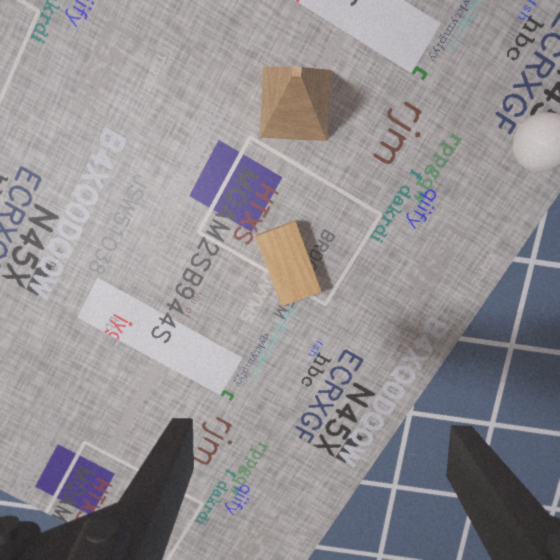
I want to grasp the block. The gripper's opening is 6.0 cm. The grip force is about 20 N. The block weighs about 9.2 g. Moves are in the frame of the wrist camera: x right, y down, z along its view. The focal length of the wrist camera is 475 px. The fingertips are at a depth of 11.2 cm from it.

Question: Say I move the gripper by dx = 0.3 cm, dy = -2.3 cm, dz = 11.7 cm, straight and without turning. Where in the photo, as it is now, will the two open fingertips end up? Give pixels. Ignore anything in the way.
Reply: (243, 313) and (368, 316)

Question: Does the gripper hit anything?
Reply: No.

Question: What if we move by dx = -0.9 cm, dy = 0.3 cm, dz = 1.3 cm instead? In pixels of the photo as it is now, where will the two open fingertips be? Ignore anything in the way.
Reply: (168, 440) and (397, 446)

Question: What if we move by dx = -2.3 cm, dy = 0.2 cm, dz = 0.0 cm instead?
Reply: (96, 451) and (349, 458)
